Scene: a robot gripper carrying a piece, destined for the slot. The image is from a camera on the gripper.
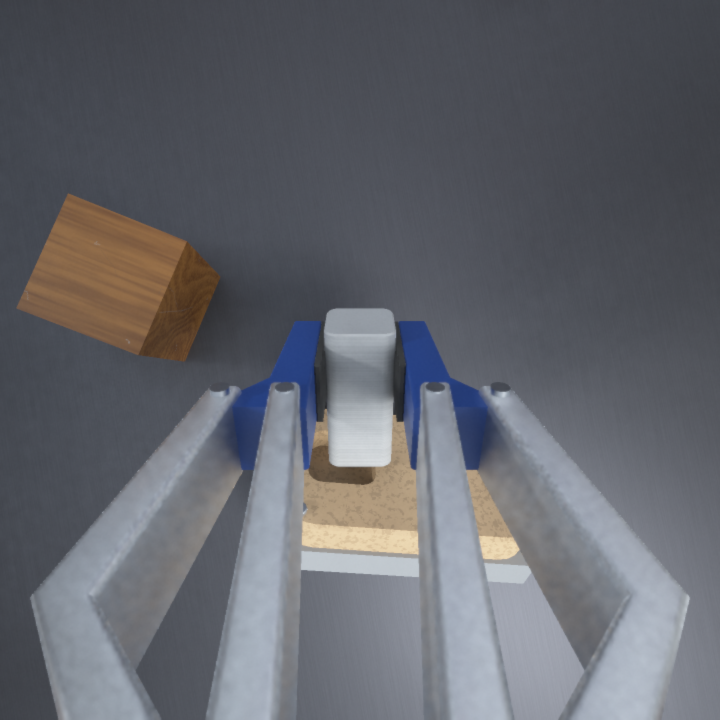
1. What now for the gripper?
Tilt the piece's tail end 9° right and 10° toward the camera, pivoting on its tip. Move the piece 5.3 mm left and 2.6 mm toward the camera. Then push it straight in.
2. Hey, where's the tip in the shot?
(360, 447)
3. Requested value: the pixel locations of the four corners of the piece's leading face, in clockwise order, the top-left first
(333, 430), (386, 430), (390, 466), (329, 466)
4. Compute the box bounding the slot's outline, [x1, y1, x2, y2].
[307, 429, 376, 485]
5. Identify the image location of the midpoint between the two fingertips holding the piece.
(359, 346)
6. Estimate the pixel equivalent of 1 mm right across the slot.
2.9
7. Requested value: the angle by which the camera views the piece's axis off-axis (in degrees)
52°
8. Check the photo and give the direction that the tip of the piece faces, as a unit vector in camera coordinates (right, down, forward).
[0.00, 0.89, 0.46]
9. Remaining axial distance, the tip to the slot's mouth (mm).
3.0 mm
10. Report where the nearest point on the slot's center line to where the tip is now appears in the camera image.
(343, 450)
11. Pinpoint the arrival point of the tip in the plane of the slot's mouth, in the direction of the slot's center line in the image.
(358, 453)
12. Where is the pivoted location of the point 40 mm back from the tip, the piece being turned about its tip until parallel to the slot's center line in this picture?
(377, 358)
